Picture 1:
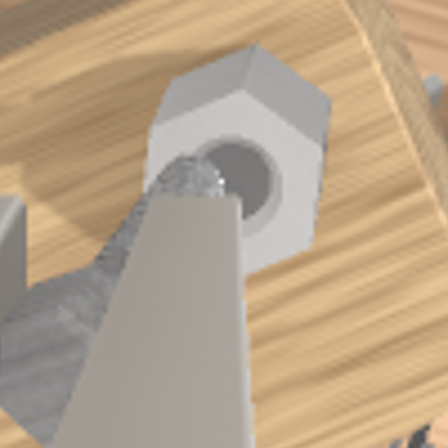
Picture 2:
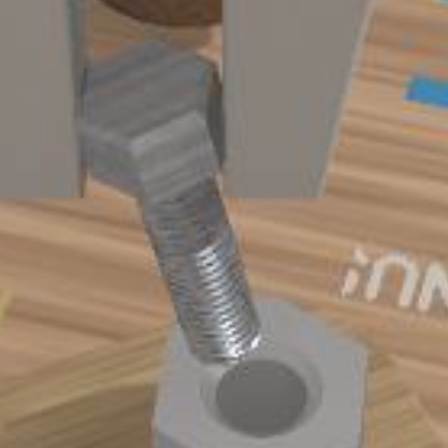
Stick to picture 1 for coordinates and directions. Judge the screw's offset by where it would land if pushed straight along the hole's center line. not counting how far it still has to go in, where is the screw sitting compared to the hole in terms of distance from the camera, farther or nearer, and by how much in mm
nearer, 1.1 mm

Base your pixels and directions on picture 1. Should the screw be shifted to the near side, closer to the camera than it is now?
No

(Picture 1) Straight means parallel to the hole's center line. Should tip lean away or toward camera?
away

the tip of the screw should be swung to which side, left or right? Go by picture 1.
left

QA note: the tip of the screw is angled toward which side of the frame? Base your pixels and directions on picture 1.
Right

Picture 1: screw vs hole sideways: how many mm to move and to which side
3.3 mm, right
